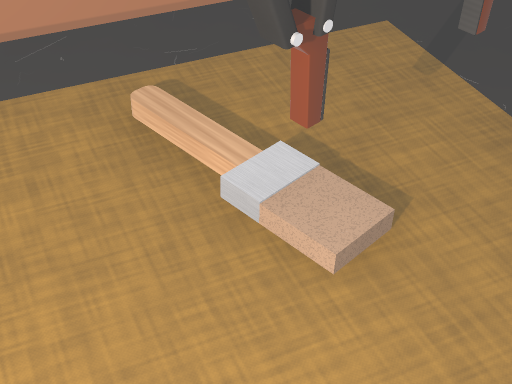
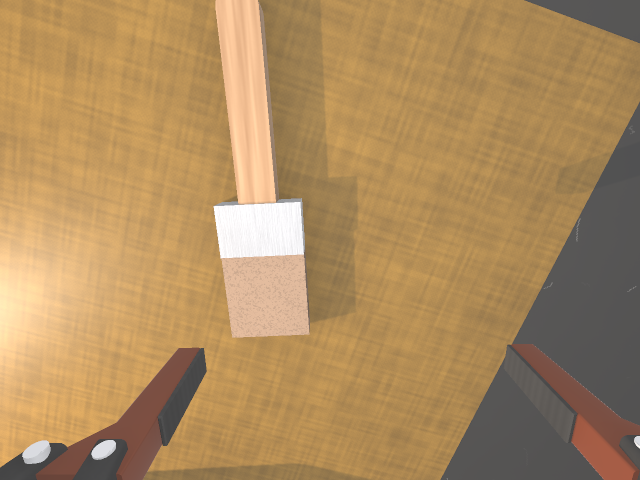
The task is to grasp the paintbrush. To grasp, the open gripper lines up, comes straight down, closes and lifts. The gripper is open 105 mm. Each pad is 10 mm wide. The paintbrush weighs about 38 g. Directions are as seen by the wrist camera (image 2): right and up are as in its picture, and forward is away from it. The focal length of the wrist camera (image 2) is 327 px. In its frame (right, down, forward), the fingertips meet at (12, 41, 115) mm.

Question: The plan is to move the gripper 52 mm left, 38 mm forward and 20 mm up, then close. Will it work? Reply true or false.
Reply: false

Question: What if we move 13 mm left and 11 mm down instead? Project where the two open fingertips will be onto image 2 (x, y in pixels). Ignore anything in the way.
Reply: (169, 390) and (468, 387)

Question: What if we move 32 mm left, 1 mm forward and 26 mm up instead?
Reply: (116, 285) and (412, 281)

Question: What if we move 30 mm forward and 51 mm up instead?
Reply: (229, 219) and (466, 215)

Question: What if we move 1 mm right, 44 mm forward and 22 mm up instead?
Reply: (238, 281) and (454, 278)
